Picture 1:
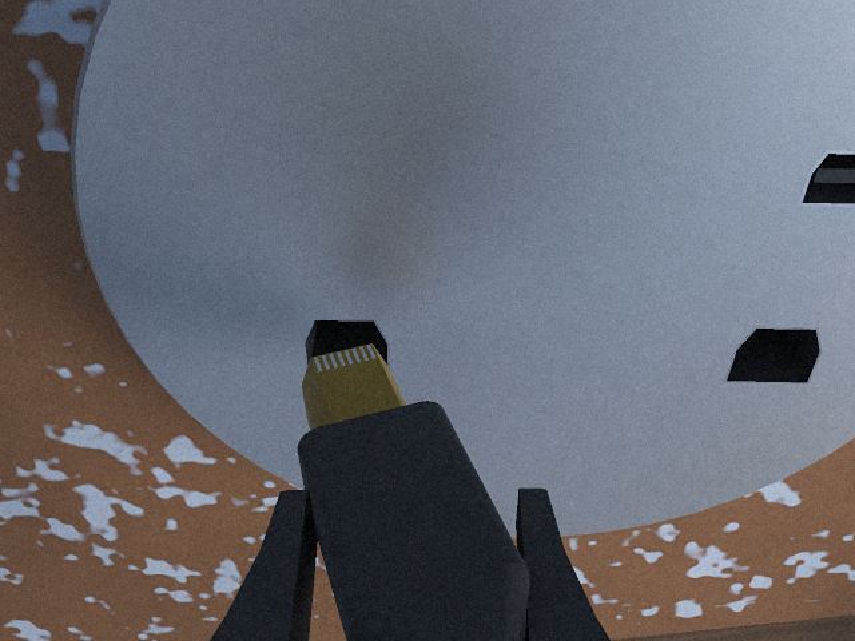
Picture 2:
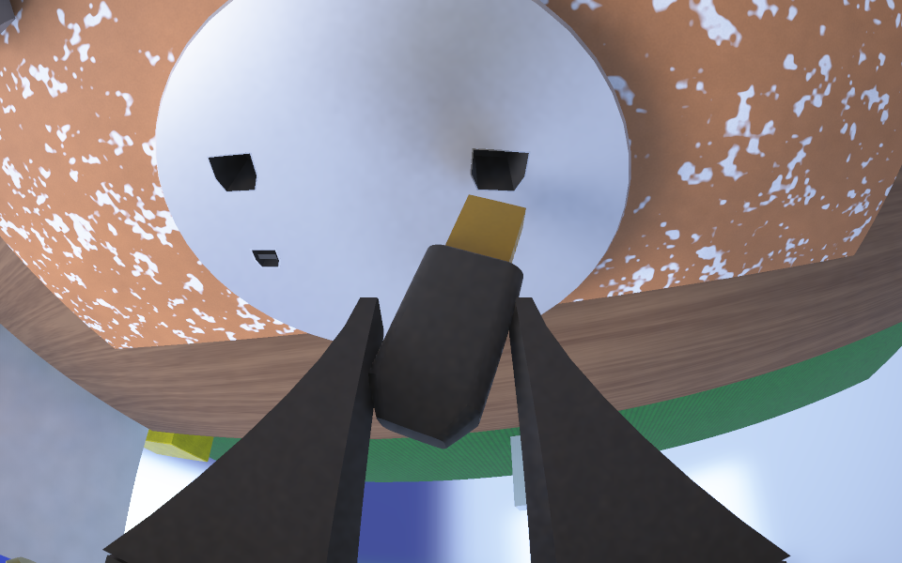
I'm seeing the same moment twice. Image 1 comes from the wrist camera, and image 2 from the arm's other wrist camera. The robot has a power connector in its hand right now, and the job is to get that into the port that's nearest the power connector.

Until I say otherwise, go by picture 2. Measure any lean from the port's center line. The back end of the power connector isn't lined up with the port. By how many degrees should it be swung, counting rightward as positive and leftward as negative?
+20°

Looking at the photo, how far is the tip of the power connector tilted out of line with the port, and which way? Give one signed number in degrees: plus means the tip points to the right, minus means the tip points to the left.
20°

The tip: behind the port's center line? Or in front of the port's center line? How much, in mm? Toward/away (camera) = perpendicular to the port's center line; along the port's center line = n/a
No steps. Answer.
Behind, 4.4 mm

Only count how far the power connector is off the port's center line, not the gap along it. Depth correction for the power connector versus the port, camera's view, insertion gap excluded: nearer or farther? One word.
nearer

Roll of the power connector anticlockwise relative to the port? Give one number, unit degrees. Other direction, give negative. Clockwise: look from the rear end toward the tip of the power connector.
2

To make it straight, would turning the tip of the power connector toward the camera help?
No
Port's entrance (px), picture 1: (346, 347)
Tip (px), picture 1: (345, 380)
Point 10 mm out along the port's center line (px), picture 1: (340, 392)
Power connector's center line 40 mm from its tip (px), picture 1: (429, 592)
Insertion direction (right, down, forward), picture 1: [0.02, -0.65, 0.76]
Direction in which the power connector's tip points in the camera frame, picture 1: [-0.31, -0.53, 0.79]
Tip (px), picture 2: (495, 218)
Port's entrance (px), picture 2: (498, 171)
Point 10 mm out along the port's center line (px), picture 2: (502, 195)
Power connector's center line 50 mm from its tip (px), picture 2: (413, 430)
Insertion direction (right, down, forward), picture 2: [0.00, -0.76, 0.65]
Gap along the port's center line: 12.2 mm
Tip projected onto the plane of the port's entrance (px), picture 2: (491, 186)
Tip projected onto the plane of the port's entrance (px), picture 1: (352, 325)
